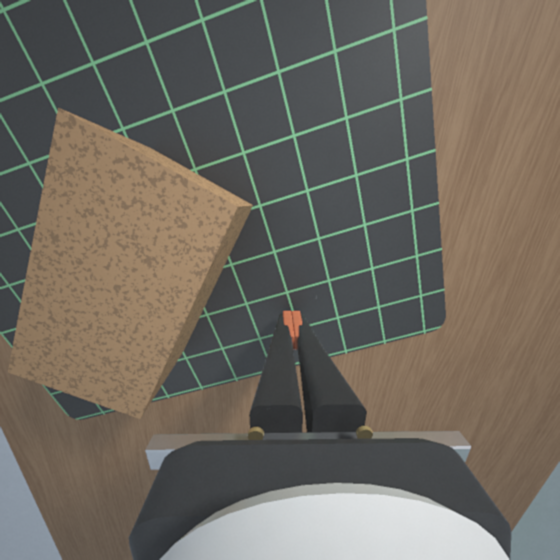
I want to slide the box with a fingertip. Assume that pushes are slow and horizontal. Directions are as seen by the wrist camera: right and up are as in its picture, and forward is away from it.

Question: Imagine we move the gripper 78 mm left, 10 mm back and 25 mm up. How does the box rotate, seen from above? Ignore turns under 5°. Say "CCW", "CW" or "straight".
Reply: CW
